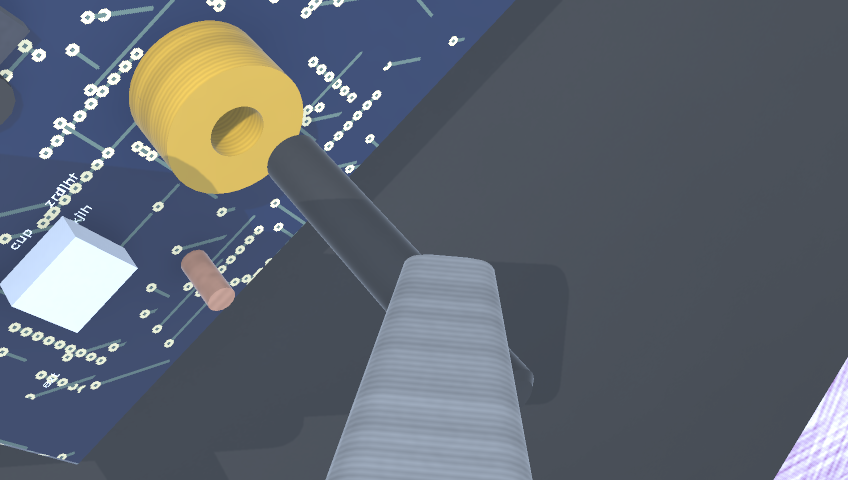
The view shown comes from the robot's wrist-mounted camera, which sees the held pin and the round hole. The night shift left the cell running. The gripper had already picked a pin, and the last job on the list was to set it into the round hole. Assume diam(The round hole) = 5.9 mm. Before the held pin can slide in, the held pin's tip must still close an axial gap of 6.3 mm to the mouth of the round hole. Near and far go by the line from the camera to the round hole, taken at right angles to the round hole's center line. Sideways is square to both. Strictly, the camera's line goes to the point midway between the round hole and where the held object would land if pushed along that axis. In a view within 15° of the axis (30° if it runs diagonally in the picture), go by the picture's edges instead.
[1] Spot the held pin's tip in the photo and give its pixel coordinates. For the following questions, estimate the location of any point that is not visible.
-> [289, 155]
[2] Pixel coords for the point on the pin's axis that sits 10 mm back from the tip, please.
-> [341, 213]
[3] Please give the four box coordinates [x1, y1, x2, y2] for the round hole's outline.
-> [210, 106, 263, 156]
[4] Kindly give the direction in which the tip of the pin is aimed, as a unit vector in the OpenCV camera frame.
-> [-0.56, -0.59, 0.58]
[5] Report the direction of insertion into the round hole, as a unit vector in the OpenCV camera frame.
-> [-0.56, -0.59, 0.58]
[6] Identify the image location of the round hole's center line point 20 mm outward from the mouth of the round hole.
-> [339, 248]
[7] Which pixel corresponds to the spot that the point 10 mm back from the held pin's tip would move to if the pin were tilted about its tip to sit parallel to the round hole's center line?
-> [341, 213]
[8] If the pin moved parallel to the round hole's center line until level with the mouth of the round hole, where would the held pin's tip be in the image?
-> [259, 122]
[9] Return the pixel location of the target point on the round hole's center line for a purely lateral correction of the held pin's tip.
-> [267, 165]
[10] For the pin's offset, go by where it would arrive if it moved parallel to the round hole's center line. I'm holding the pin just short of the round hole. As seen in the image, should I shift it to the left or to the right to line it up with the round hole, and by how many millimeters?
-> To the left, 2.3 mm
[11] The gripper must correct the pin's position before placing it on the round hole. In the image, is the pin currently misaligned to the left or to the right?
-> To the right
